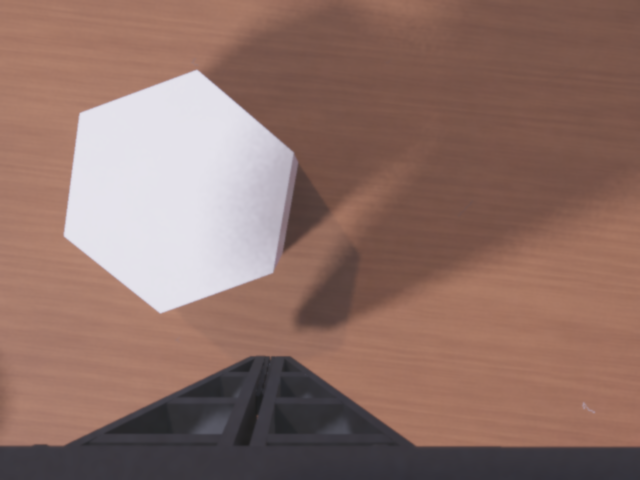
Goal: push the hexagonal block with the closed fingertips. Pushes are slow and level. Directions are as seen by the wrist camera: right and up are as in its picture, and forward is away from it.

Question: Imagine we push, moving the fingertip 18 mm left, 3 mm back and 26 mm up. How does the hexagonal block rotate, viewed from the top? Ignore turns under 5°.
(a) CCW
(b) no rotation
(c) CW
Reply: c
